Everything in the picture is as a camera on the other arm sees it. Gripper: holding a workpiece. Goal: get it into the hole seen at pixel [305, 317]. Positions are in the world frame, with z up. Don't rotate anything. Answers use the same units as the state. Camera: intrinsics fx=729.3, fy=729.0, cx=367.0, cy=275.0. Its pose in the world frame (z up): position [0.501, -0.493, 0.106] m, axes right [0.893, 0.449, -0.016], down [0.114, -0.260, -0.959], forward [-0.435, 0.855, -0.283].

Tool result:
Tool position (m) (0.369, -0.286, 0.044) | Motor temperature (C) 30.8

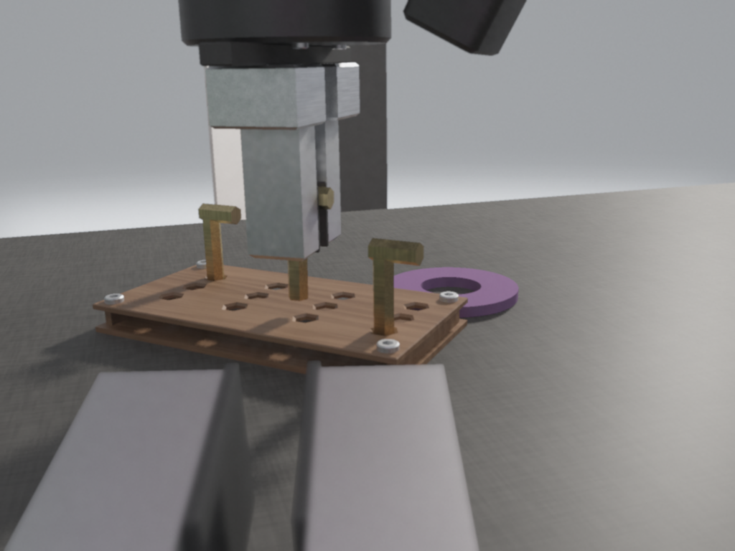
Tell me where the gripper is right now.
(0.369, -0.286, 0.044)

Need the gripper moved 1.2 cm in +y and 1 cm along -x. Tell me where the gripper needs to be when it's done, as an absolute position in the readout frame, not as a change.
(0.359, -0.274, 0.044)
